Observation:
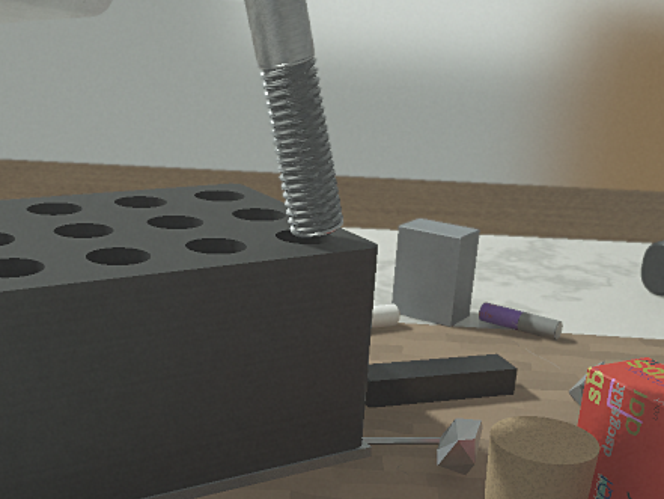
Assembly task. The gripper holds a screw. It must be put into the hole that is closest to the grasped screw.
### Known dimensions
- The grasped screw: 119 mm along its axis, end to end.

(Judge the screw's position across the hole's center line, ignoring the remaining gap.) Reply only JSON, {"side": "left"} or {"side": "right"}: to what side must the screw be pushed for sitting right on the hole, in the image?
{"side": "left"}

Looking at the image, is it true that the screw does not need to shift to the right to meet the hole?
Yes

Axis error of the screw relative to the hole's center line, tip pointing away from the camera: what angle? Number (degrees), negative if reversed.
7

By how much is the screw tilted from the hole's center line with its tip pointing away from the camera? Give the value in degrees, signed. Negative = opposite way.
7

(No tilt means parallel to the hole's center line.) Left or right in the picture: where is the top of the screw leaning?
Left

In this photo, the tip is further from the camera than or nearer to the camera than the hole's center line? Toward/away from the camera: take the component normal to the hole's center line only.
Nearer

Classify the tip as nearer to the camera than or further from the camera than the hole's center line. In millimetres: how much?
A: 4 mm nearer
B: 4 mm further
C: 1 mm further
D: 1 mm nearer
A

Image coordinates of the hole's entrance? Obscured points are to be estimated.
(304, 236)

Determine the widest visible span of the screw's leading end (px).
50 px

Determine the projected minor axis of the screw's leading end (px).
18 px

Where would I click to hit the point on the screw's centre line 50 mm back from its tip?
(291, 87)

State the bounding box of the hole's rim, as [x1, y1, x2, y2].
[275, 229, 333, 244]

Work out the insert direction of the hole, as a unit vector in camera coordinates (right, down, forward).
[-0.04, 0.92, 0.39]

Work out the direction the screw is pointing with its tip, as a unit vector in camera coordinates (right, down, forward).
[0.19, 0.85, 0.48]

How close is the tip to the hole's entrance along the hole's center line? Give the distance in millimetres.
4 mm

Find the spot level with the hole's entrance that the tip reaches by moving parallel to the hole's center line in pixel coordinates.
(316, 239)
